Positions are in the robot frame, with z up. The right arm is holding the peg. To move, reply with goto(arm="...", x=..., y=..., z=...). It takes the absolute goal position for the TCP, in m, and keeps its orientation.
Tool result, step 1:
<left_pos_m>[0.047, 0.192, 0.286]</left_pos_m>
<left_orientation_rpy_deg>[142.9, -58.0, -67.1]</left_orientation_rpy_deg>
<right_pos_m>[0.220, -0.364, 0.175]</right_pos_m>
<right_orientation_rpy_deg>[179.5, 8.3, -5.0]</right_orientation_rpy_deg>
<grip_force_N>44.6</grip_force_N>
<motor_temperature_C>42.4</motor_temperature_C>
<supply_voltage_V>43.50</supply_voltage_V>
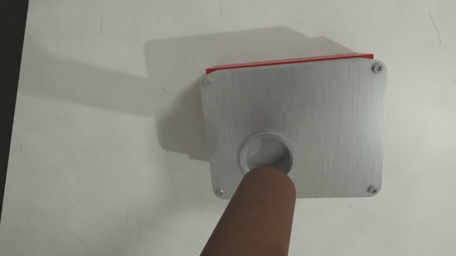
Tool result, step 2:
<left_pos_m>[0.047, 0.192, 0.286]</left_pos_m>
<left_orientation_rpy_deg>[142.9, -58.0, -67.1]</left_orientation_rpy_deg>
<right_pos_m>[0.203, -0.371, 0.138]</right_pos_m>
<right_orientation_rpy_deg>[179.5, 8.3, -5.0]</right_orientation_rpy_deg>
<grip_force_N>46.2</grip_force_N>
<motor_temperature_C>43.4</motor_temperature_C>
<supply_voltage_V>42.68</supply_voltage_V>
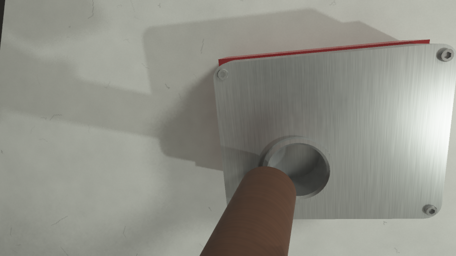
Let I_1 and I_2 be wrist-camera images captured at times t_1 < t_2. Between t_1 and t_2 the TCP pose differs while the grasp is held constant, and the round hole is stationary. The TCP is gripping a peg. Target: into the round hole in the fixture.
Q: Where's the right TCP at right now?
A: [0.203, -0.371, 0.138]
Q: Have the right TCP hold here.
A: goto(arm="right", x=0.203, y=-0.371, z=0.138)
